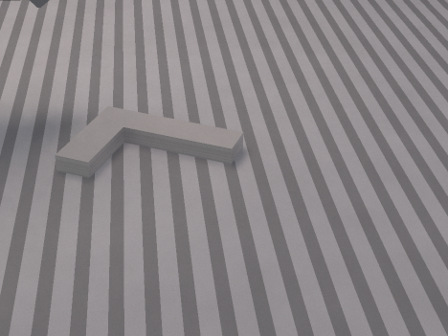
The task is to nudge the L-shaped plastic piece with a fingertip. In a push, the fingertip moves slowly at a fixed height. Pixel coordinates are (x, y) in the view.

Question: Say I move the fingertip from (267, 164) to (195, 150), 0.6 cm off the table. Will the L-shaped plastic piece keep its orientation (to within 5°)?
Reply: Yes.

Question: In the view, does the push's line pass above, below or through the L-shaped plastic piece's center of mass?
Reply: Through it

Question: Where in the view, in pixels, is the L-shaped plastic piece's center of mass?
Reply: (143, 138)

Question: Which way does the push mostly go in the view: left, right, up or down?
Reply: left
